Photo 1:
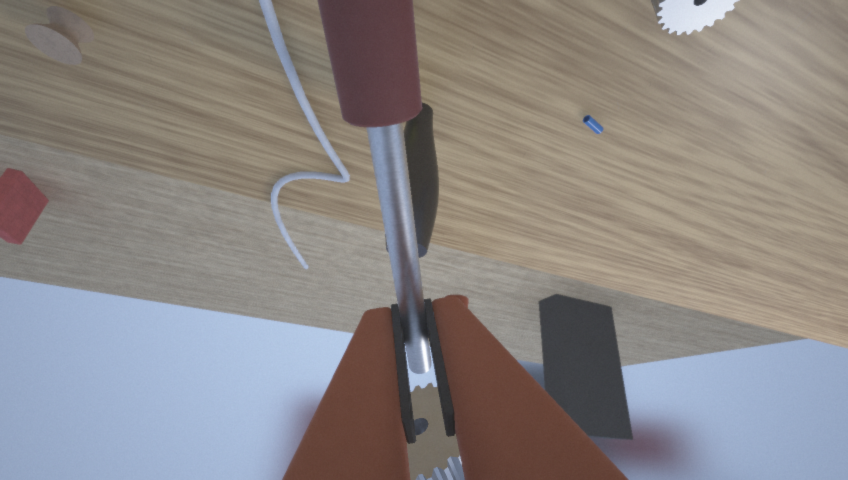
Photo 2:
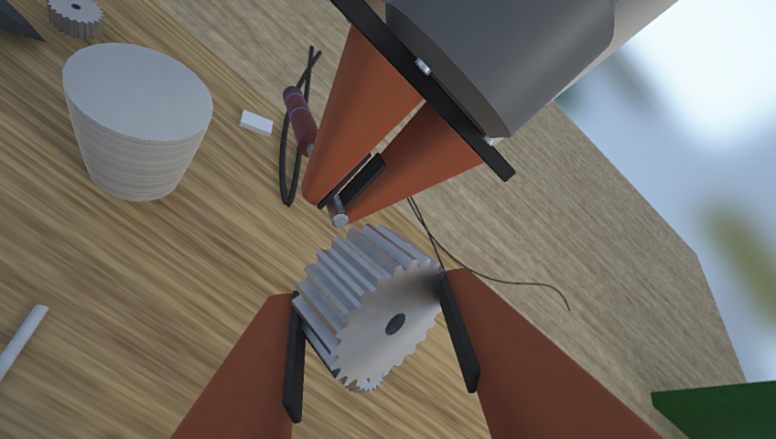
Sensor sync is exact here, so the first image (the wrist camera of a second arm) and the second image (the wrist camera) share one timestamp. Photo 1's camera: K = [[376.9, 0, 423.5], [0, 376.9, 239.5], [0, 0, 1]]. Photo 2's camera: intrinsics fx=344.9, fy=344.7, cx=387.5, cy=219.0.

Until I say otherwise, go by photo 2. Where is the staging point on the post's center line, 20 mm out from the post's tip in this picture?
[355, 260]
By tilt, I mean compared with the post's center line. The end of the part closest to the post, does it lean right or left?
It leans left.
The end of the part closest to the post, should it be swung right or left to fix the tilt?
It should be swung right.
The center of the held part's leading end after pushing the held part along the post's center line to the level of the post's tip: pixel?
[331, 220]
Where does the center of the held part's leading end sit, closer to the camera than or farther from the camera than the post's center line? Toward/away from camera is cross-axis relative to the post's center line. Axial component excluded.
Closer
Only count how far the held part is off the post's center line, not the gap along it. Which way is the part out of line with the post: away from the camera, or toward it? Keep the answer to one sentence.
It is out of line toward the camera.
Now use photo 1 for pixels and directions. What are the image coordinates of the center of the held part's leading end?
[418, 426]
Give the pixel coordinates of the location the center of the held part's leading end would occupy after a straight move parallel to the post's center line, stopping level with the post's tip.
[407, 365]
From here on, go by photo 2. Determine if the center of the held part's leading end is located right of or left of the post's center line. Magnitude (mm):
Left, 2.7 mm
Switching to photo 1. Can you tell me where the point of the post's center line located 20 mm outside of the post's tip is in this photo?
[426, 409]
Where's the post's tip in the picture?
[420, 366]
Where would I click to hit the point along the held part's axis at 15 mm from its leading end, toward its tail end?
[434, 460]
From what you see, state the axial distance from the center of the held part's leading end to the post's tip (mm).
30.2 mm
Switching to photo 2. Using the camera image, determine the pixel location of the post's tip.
[340, 222]
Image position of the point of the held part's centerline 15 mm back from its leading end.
[387, 316]
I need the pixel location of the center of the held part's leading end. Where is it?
[353, 283]
